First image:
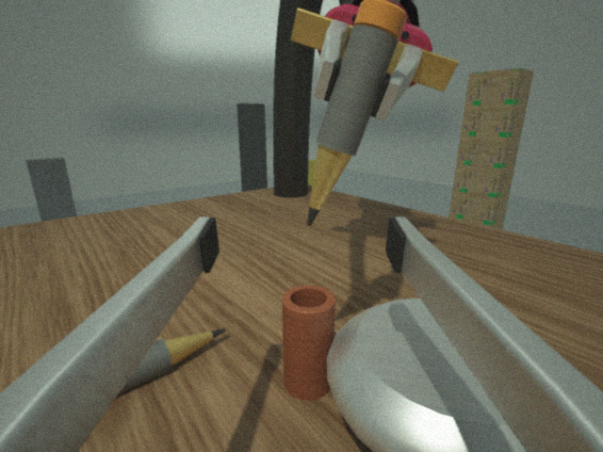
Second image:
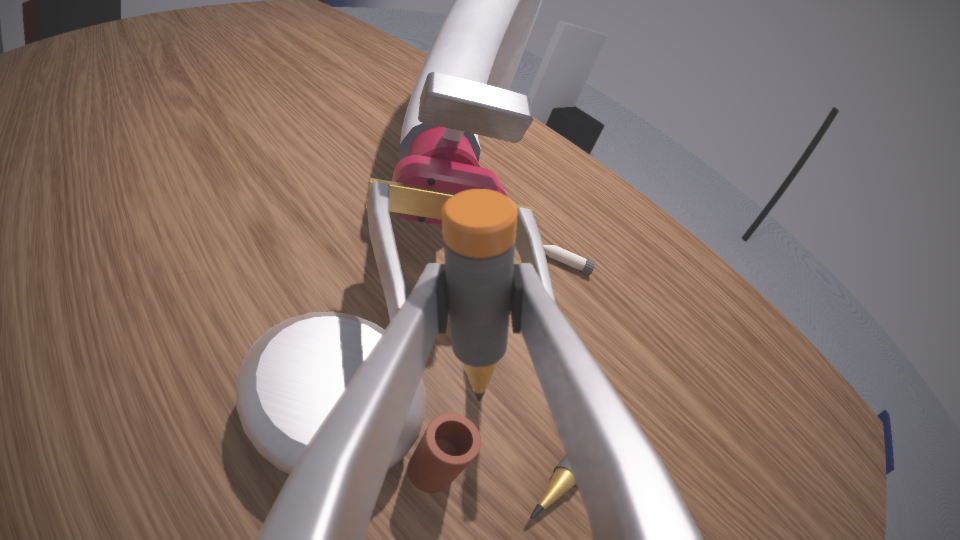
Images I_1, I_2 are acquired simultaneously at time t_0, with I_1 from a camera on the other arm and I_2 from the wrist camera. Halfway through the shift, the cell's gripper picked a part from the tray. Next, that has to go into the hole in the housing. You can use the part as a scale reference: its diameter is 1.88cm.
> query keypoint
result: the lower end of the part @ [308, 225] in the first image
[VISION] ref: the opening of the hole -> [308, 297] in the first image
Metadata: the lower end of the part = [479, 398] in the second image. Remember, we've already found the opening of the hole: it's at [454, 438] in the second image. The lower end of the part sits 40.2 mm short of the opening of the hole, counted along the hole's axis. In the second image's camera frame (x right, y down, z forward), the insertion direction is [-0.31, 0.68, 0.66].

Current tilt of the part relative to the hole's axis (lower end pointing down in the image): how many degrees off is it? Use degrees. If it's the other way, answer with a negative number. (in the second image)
0
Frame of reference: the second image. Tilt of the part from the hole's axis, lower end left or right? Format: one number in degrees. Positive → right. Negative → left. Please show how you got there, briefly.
Lower end at [479, 398]
50 mm back along its center line: [479, 322]
If it were straight, that would be at [527, 327]
The difference has a component of 45.9 px left
At about 2.97 px/mm, that's 45.9 / 2.97 = 15.5 mm
Its top leans asin(15.5 / 50) = 18° that way, so its lower end points right
Final answer: 18
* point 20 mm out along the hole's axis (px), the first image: [308, 262]
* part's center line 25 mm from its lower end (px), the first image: [325, 176]
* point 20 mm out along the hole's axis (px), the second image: [465, 421]
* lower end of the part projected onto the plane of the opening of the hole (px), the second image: [454, 436]
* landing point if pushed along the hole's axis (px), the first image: [308, 298]
